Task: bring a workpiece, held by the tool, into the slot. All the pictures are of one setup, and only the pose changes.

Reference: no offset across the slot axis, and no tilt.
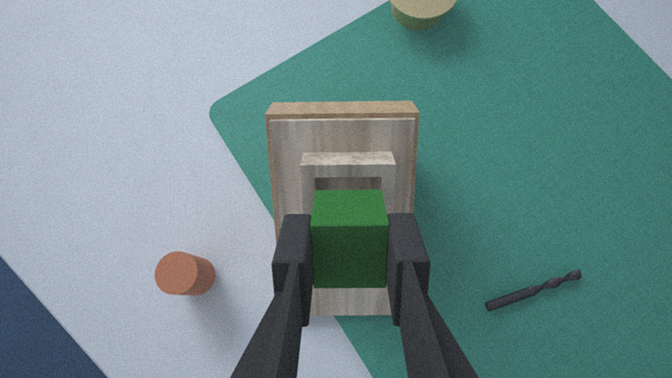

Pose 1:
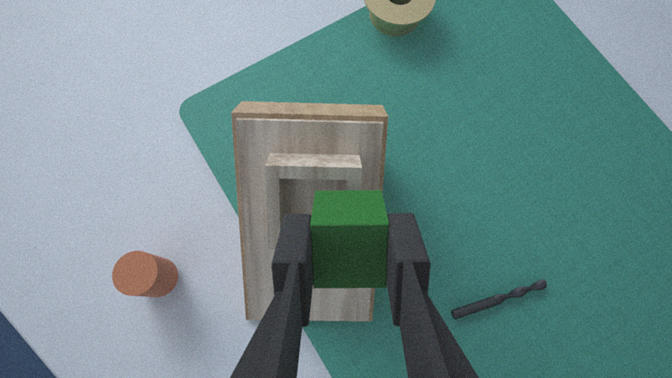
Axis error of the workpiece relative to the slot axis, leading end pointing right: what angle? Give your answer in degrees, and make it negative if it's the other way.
1

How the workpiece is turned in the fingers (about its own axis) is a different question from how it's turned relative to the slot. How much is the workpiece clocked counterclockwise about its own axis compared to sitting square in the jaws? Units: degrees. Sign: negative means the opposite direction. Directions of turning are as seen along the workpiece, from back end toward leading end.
0

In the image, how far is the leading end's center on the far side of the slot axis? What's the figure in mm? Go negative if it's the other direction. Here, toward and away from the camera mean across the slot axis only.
0.6

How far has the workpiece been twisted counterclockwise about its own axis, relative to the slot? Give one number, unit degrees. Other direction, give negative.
3
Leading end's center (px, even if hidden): (348, 219)

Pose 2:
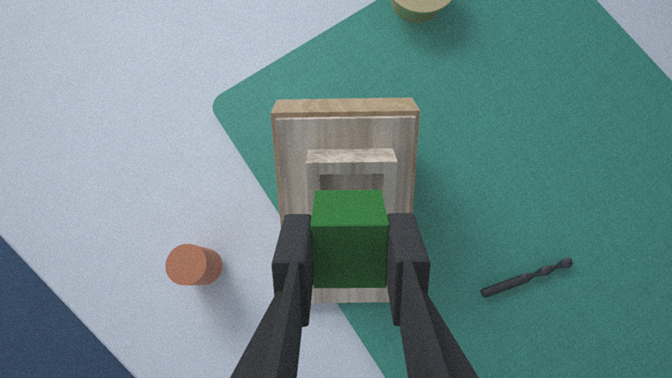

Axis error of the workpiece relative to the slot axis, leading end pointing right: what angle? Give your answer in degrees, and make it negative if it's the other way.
1

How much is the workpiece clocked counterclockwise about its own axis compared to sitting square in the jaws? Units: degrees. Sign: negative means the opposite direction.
0

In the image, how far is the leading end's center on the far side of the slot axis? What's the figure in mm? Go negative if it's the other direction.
-2.8

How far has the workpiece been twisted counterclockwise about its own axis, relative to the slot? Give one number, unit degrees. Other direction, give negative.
0
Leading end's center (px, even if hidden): (348, 218)

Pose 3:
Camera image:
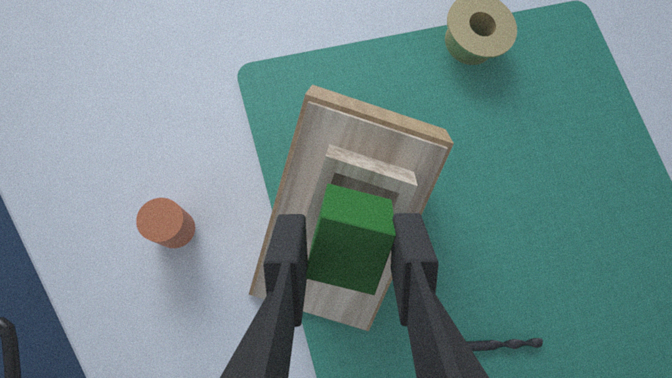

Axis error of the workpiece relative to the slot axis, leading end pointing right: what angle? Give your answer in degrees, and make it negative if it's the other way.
-1

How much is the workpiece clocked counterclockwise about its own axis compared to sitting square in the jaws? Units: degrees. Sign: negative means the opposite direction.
-15

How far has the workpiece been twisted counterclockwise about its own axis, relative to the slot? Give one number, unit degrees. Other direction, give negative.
3
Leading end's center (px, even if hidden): (350, 219)

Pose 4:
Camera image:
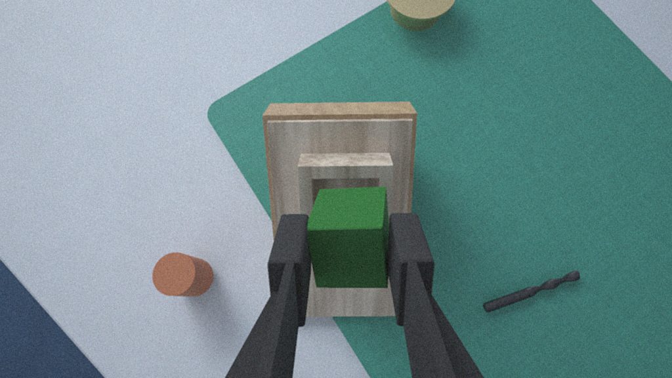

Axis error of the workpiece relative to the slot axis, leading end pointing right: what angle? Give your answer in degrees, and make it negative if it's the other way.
8

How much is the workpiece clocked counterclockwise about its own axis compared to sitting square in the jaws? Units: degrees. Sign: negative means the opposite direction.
6

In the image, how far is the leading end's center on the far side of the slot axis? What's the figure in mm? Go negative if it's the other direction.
-1.8

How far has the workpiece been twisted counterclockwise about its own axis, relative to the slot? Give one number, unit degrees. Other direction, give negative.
6
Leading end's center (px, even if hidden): (355, 215)

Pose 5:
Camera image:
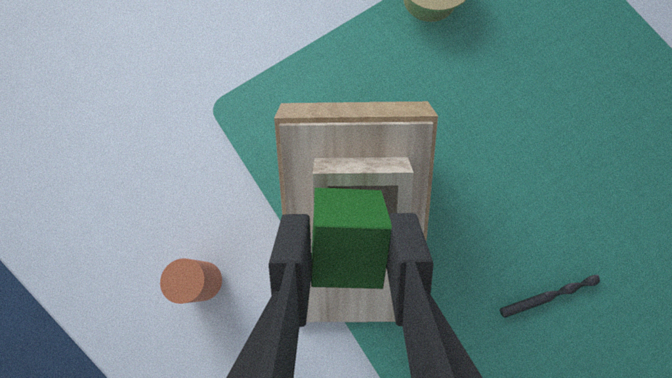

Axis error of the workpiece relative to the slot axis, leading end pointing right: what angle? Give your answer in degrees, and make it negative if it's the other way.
-3

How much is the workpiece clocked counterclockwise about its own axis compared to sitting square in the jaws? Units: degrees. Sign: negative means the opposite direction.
-5

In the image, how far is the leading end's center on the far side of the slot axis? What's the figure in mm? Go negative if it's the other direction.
-0.9

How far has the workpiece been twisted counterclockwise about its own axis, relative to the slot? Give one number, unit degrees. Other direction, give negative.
-5
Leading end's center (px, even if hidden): (345, 217)

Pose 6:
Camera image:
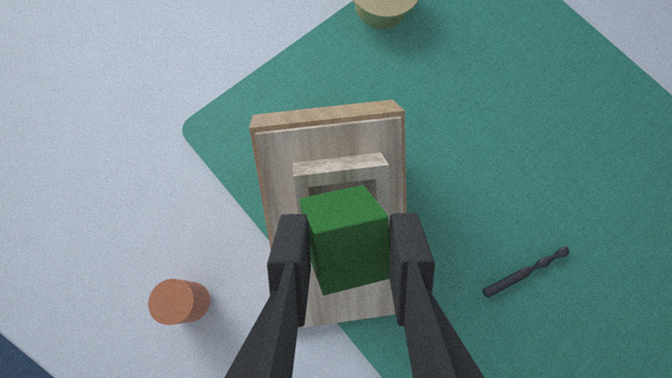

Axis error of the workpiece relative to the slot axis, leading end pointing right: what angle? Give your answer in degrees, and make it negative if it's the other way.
-8

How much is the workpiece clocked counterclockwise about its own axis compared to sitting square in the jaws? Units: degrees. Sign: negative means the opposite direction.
5

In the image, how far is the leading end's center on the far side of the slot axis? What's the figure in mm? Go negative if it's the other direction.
-2.2

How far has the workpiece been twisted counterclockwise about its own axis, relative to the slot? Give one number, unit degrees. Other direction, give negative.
1
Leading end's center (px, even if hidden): (335, 220)

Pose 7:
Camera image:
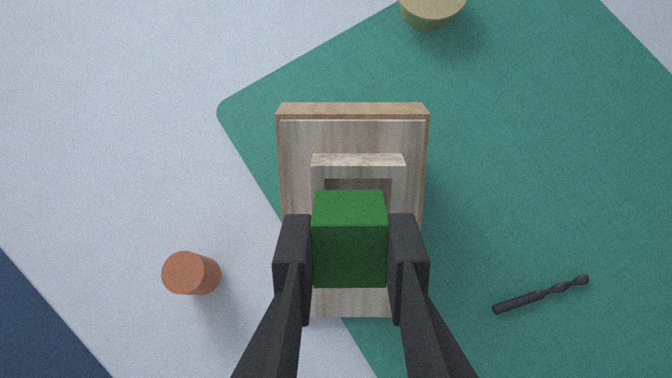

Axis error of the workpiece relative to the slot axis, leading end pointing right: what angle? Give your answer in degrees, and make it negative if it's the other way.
0

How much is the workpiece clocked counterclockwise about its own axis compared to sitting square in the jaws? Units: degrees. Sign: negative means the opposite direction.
0

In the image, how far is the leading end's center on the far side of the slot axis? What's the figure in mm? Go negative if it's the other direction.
-0.3

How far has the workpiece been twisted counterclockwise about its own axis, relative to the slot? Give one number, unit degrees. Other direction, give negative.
1
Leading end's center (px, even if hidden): (348, 218)
